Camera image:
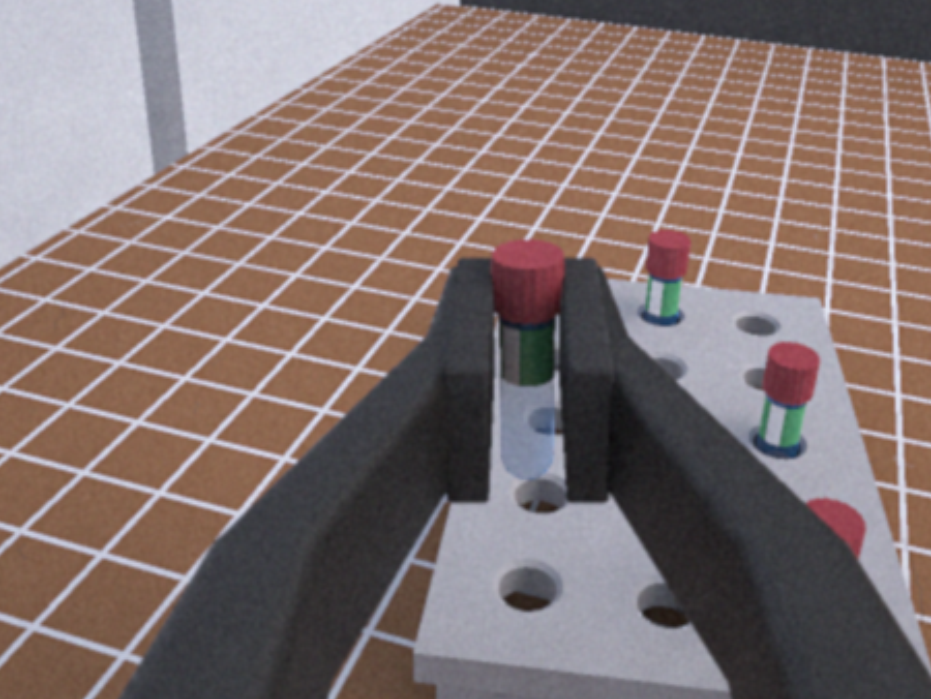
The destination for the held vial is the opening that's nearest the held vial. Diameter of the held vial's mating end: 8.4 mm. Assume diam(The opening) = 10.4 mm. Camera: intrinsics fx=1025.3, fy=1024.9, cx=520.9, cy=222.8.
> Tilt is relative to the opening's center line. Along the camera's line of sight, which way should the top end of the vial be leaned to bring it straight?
Toward the camera
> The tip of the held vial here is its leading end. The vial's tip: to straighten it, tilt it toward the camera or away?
Away, by 3°.
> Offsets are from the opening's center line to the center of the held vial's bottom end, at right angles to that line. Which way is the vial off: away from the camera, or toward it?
toward
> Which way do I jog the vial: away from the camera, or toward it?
away
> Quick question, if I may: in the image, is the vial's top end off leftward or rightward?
It is off 3° leftward.
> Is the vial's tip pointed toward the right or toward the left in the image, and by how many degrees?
Toward the right, 3°
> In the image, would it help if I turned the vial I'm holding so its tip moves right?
No
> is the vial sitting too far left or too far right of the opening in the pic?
too far left
